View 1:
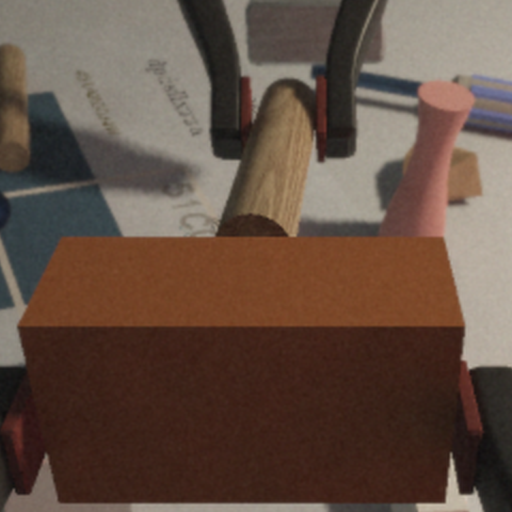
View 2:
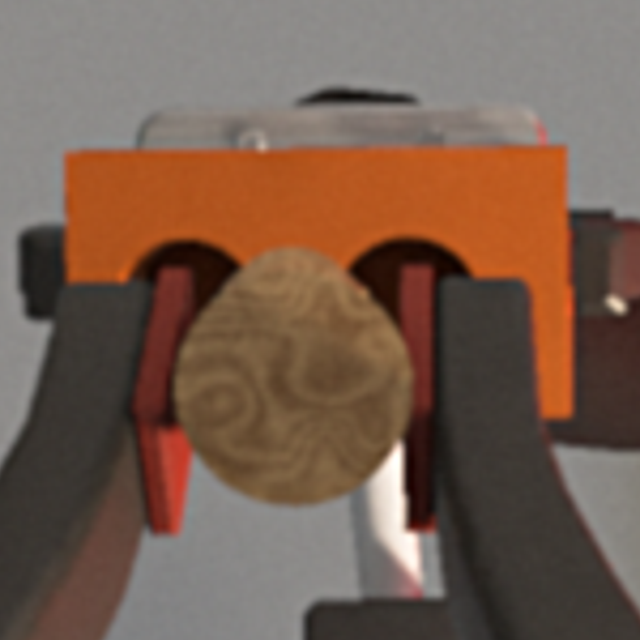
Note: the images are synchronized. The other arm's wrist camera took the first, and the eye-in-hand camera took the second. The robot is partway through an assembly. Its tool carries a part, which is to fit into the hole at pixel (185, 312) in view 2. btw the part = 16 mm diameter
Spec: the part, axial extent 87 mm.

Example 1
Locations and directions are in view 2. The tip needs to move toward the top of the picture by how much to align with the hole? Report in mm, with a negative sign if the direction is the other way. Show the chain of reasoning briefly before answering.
Tip at [292, 316], hole at [185, 312]
Gap along the axis ≈ 23.1 mm
Pushed straight in, it lands at [302, 304]
Its miss has a component of 8.1 px toward the top of the picture
Scale that way ≈ 7.84 px/mm
Offset = 8.1 / 7.84 = 1.0 mm
So: -1.0
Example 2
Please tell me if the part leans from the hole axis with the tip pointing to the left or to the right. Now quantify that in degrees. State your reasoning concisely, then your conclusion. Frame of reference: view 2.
Tip at [292, 316]
50 mm back along its center line: [293, 348]
If it were straight, that would be at [261, 353]
The difference has a component of 32.4 px to the right
At about 11.47 px/mm, that's 32.4 / 11.47 = 2.8 mm
Its rear end leans asin(2.8 / 50) = 3° that way, so its tip points to the left
So: 3° left
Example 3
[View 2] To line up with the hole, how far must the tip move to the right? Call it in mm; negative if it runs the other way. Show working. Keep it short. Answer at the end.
Tip at [292, 316], hole at [185, 312]
Gap along the axis ≈ 23.1 mm
Pushed straight in, it lands at [302, 304]
Its miss has a component of 116.8 px to the right
Scale that way ≈ 7.86 px/mm
Offset = 116.8 / 7.86 = 14.9 mm
So: -14.9
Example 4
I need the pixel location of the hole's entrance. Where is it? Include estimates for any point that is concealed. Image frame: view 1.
[160, 307]
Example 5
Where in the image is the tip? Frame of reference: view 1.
[252, 251]
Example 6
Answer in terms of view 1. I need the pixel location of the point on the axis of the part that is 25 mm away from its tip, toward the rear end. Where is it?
[266, 199]
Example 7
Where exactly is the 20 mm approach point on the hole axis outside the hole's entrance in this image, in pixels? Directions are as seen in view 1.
[175, 254]
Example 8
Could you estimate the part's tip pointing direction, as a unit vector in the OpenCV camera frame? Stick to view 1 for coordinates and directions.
[-0.06, 0.59, -0.80]
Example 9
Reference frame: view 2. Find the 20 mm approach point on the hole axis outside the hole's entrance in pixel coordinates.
[166, 323]
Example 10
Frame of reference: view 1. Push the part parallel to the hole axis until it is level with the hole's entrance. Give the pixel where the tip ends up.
[245, 311]
